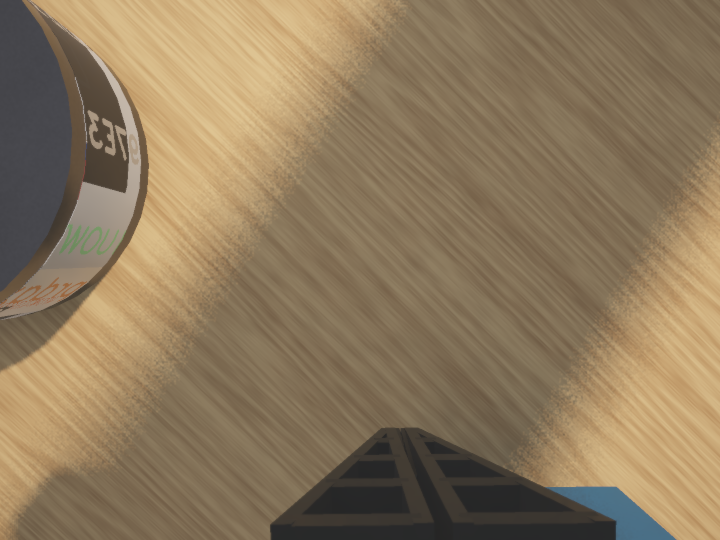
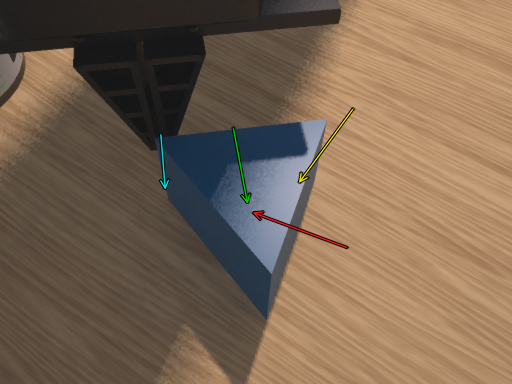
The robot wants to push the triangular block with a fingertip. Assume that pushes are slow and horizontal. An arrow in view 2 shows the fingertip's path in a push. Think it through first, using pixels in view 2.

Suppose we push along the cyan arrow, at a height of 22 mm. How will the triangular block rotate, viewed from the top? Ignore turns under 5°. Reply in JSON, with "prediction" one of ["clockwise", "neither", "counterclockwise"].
Center of mass: (250, 202)
Path: (160, 134) to (165, 188)
Looking along the push, its line passes 32 mm right of the center of mass.
Pushing on the right turns it counterclockwise.
Answer: {"prediction": "counterclockwise"}
